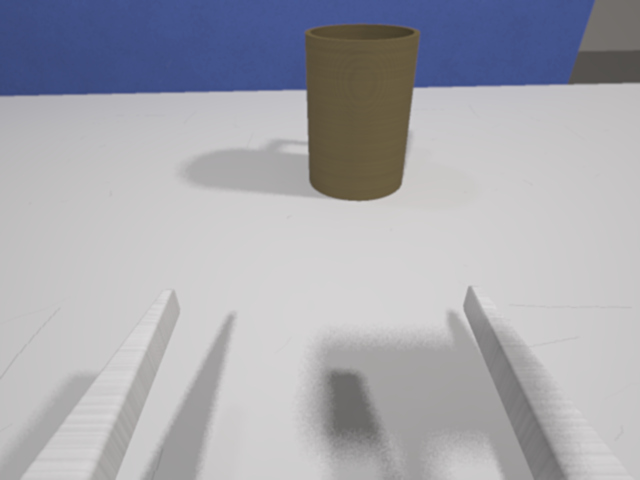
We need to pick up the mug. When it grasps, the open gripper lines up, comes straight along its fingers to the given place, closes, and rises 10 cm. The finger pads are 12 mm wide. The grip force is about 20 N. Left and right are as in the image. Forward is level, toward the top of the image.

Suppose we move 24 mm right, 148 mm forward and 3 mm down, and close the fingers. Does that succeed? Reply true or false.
false

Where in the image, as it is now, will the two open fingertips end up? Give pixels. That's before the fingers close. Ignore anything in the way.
[281, 144] and [434, 142]

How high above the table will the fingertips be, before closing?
43 mm

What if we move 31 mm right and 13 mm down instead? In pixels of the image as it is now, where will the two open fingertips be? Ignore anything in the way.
[269, 324] and [542, 321]

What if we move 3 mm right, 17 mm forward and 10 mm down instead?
[202, 288] and [454, 285]

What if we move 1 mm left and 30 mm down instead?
[192, 354] and [448, 351]

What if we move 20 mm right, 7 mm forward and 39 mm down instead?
[249, 356] and [489, 353]
